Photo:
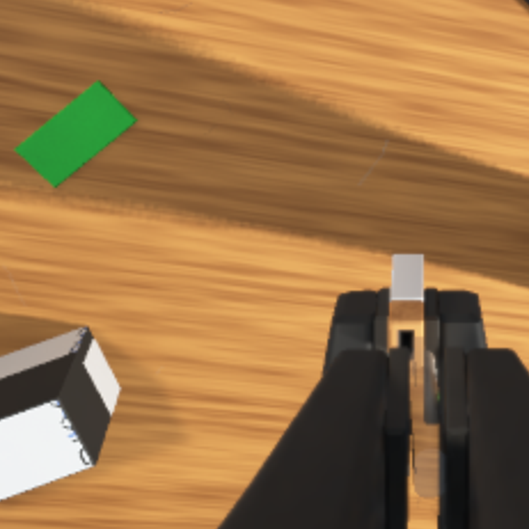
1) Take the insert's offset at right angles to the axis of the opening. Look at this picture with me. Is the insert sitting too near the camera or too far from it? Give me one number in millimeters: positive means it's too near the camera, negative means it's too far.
+3.9 mm
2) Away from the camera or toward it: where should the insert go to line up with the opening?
Away from it
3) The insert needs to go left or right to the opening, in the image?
Left
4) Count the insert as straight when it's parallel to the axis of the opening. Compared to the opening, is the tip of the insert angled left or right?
Left.
